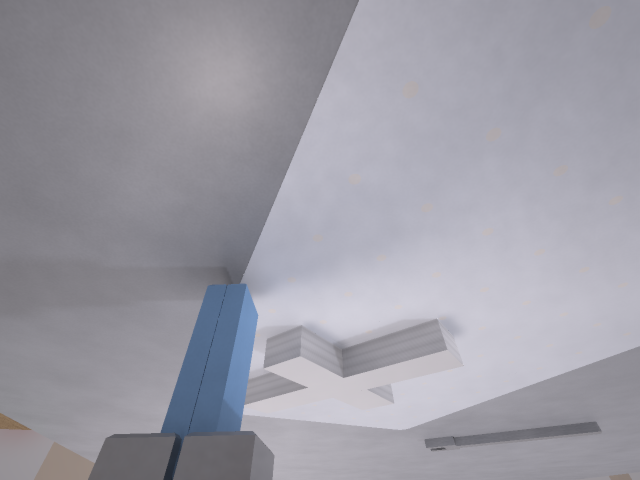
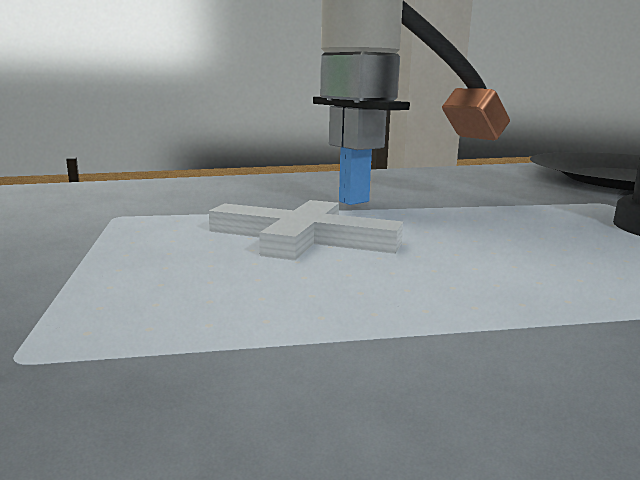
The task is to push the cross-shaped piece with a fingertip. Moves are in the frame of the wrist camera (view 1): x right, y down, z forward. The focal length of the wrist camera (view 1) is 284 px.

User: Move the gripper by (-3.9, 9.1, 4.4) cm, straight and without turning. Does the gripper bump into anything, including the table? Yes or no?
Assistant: No

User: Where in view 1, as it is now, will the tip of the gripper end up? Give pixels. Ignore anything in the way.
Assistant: (188, 446)

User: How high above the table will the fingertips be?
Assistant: 4.0 cm
